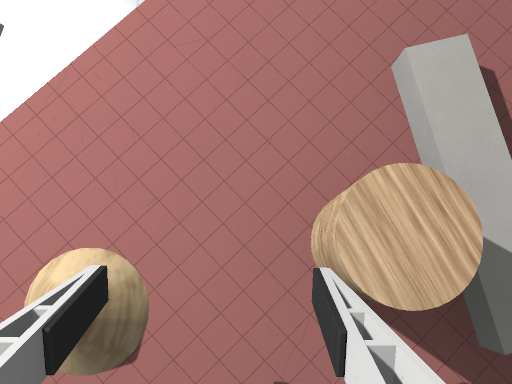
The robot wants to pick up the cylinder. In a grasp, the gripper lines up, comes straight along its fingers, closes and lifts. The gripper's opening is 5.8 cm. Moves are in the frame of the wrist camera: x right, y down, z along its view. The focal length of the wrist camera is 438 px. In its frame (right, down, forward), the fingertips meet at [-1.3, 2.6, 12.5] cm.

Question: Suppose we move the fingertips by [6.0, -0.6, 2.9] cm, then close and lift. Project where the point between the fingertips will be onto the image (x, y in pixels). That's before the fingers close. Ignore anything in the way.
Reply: [391, 248]

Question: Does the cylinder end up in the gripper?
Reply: Yes.
